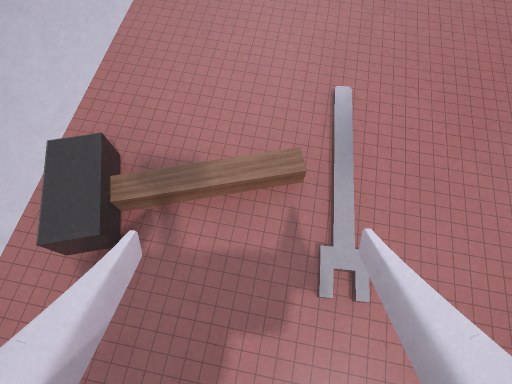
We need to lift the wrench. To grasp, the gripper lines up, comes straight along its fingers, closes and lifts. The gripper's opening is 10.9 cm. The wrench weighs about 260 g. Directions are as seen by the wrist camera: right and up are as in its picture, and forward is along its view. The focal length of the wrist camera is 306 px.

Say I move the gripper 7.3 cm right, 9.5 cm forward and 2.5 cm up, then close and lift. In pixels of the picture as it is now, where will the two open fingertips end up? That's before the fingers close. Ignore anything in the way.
[275, 191] and [410, 190]

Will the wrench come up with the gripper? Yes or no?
Yes

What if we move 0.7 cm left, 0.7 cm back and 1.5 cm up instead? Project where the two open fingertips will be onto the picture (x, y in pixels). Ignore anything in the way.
[119, 213] and [351, 211]

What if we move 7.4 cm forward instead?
[178, 226] and [326, 224]

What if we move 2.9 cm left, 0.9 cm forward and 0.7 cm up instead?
[90, 226] and [299, 224]

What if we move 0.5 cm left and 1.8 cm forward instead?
[143, 237] and [339, 235]

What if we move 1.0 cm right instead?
[161, 242] and [381, 240]

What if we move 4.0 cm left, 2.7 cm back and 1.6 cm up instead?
[15, 215] and [283, 212]

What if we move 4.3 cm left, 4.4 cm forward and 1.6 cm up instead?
[98, 206] and [270, 205]

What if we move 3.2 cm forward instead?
[160, 234] and [342, 232]
